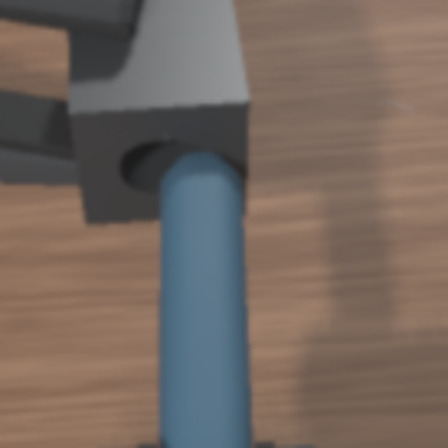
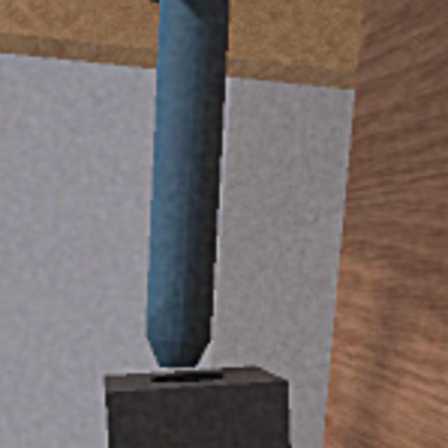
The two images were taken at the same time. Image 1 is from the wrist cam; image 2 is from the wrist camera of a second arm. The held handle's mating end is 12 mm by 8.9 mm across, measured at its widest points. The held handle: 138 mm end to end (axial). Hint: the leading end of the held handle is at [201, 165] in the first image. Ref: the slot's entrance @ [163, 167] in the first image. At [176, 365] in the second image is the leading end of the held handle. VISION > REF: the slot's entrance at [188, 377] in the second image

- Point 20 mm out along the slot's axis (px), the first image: [171, 264]
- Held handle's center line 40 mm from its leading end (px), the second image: [191, 64]
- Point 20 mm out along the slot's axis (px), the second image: [179, 226]
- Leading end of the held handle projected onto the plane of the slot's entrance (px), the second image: [177, 374]
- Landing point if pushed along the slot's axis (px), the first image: [200, 159]
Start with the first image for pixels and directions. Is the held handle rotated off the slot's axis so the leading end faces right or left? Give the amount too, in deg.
Right, 4°
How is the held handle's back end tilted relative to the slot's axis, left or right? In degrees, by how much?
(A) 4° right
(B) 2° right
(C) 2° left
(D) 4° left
D
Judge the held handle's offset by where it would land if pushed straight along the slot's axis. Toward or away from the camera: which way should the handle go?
Away from the camera
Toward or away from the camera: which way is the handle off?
Toward the camera
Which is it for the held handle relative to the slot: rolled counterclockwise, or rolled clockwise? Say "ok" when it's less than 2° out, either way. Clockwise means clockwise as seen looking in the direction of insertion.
ok
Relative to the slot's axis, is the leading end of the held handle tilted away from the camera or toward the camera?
Toward
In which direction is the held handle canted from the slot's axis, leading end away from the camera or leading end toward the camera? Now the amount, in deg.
Toward, 6°
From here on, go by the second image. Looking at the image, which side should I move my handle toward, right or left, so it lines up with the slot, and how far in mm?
Right, 1.4 mm
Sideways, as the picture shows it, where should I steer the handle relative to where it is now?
Further right
